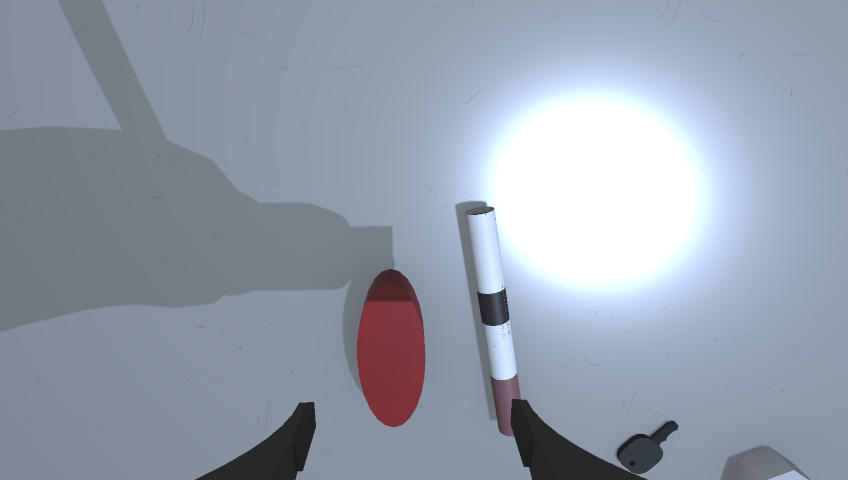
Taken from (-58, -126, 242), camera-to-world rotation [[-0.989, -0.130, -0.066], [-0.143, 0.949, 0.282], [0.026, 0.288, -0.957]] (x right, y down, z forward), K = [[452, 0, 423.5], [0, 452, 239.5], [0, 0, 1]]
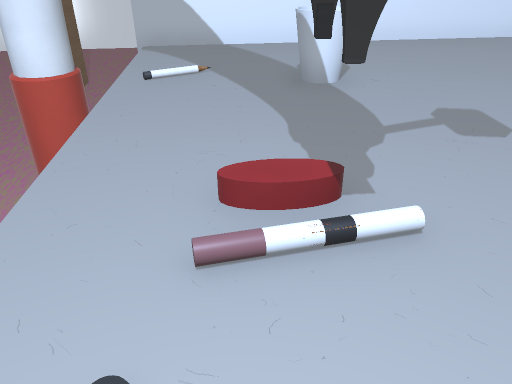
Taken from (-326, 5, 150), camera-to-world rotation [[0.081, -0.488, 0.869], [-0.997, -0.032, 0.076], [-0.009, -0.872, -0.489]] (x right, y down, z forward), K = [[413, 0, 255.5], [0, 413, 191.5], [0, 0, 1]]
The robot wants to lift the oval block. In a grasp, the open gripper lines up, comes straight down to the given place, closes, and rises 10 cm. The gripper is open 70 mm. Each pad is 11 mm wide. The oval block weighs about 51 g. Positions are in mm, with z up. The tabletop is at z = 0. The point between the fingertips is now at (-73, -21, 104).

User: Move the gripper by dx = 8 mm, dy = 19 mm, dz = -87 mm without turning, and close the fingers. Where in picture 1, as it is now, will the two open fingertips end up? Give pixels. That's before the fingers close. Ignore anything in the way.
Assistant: (330, 337) and (457, 335)

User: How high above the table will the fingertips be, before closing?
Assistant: 17 mm

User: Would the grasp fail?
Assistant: No

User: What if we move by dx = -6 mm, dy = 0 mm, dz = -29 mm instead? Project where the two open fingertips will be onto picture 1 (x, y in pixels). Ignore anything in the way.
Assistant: (344, 369) and (510, 367)

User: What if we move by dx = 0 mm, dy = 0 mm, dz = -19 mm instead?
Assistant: (325, 381) and (500, 379)

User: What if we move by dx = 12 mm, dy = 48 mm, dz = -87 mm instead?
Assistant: (318, 382) and (441, 381)
